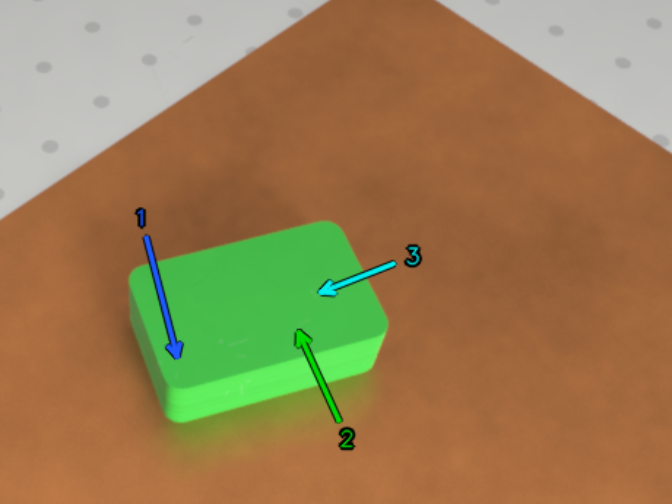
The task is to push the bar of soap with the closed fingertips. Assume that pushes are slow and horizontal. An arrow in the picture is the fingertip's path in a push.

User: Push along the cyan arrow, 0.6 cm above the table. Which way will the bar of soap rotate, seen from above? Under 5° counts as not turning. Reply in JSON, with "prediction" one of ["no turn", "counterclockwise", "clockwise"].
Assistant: {"prediction": "no turn"}
